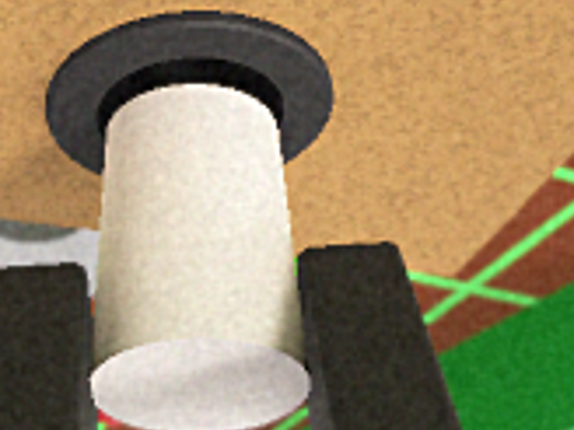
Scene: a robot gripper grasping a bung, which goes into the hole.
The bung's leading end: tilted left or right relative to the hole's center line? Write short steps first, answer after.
Leading end at (191, 135)
20 mm back along its center line: (197, 342)
If it were straight, that would be at (208, 343)
The difference has a component of 10.2 px left
At about 12.53 px/mm, that's 10.2 / 12.53 = 0.8 mm
Its rear end leans asin(0.8 / 20) = 2° that way, so its leading end points right
Final answer: right
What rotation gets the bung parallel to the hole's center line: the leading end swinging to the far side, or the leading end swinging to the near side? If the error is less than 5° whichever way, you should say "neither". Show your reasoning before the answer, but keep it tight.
If it were straight, the bung would be seen about 56° from end-on
It's seen about 55° from end-on
Its rear end leans 56 - 55 = 1° to the near side, so its leading end points to the far side
Final answer: neither
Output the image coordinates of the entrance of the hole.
(190, 115)
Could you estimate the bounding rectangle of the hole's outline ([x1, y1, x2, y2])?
[96, 58, 284, 167]
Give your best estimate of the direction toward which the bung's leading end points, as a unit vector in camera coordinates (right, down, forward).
[-0.01, -0.75, 0.66]
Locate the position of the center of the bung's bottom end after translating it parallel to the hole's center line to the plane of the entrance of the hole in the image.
(190, 117)
